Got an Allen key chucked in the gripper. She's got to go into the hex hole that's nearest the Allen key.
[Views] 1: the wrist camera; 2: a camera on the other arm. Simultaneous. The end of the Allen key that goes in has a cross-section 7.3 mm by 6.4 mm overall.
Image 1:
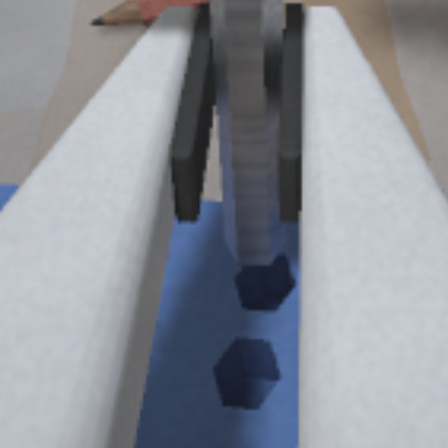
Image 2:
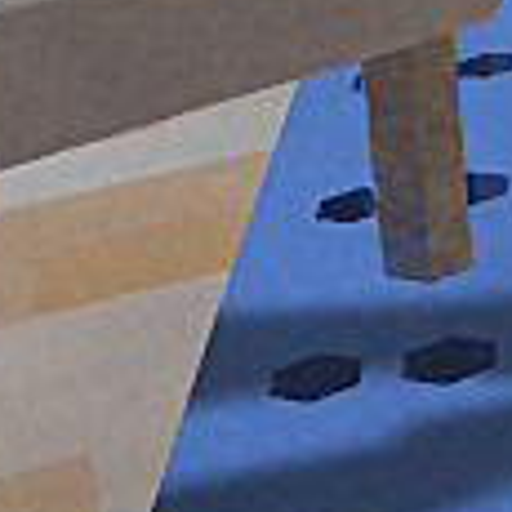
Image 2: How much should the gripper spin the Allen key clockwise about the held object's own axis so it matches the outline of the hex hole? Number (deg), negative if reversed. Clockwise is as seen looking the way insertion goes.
9.0
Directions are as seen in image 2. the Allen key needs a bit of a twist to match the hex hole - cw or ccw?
cw
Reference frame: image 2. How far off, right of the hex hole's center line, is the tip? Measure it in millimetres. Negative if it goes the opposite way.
-0.2
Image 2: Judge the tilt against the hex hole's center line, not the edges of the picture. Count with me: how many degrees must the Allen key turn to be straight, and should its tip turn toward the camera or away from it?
5.8 degrees, toward the camera.
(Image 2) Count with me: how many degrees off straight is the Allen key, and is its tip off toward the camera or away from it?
5.8 degrees, away from the camera.
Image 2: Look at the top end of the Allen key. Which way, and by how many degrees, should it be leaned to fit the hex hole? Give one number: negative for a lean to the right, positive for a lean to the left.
+4.5°
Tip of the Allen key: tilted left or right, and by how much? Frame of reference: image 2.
Left by 4.5°
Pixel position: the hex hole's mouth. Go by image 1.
(264, 281)
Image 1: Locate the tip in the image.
(255, 242)
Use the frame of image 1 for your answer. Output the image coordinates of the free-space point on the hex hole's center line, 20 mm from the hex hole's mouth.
(241, 174)
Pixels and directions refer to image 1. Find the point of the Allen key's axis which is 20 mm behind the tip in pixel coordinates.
(250, 114)
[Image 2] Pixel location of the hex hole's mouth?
(449, 360)
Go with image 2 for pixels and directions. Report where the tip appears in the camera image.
(427, 262)
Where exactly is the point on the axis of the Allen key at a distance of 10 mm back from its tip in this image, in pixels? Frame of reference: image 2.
(414, 136)
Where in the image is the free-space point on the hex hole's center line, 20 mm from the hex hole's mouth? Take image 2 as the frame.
(400, 105)
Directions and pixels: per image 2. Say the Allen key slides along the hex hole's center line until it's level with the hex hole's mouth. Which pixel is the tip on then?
(446, 360)
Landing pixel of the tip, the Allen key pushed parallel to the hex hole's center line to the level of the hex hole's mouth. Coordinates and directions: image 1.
(264, 282)
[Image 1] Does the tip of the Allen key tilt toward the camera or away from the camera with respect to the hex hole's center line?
Toward
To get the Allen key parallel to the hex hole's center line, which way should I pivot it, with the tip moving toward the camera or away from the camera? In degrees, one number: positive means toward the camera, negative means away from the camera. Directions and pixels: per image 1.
-2.8
